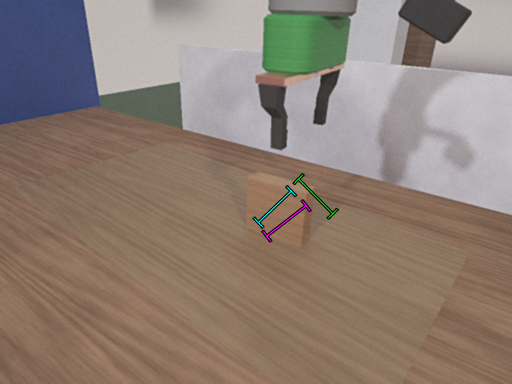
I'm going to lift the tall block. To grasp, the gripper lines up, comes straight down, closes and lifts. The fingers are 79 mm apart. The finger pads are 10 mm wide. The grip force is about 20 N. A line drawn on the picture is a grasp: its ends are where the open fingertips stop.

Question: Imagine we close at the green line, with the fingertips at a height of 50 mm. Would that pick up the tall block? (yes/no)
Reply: no
